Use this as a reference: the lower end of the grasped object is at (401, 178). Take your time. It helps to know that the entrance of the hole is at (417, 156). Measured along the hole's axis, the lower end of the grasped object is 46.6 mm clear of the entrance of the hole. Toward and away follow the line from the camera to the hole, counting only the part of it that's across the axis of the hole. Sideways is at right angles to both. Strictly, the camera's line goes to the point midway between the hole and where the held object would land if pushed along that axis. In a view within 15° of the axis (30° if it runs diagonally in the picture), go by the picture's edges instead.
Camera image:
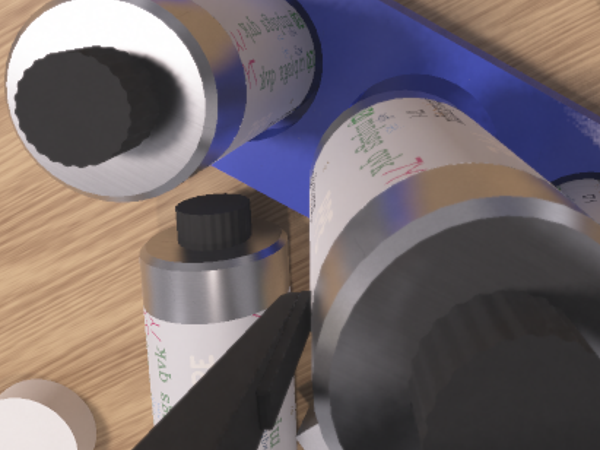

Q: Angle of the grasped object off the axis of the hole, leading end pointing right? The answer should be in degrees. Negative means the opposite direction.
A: -13.5

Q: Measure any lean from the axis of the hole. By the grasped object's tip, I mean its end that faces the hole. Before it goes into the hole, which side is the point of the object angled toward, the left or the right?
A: It's angled toward the left.

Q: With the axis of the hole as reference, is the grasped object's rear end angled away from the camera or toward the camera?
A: toward

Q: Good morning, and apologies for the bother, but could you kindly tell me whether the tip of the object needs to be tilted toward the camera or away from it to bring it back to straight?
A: Toward

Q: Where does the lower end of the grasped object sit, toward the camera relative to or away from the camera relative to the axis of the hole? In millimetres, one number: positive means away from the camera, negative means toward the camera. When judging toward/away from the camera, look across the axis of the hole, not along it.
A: -6

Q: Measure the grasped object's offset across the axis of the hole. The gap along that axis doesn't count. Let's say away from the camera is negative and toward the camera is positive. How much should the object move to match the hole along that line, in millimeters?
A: -6 mm
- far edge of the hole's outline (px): (382, 227)
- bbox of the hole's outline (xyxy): [334, 74, 499, 235]
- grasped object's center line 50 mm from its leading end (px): (434, 245)
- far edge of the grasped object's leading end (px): (368, 251)
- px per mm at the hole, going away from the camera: 2.9
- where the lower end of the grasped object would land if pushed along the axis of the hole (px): (421, 138)
